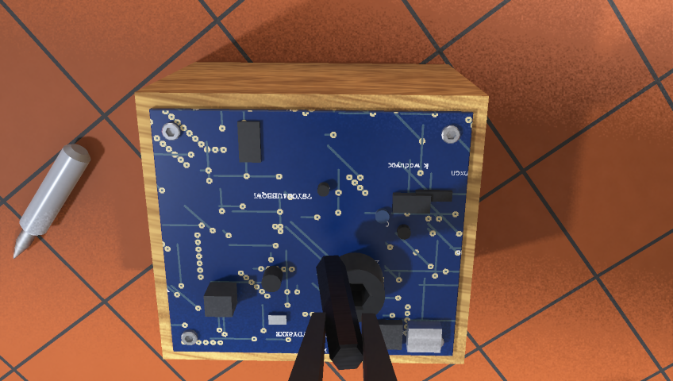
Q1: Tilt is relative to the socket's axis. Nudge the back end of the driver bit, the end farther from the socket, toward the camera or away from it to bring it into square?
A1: Toward the camera
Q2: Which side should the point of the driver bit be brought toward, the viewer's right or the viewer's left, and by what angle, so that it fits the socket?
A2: The viewer's right, 8°
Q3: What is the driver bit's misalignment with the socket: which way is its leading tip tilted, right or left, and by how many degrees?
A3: Left, 8 degrees
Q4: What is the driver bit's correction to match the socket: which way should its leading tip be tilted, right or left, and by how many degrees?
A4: Right, 8 degrees
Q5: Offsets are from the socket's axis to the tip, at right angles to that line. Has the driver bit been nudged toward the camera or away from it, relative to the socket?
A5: Toward it
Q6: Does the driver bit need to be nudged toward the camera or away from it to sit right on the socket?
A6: Away from it
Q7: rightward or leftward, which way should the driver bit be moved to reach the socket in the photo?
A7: rightward
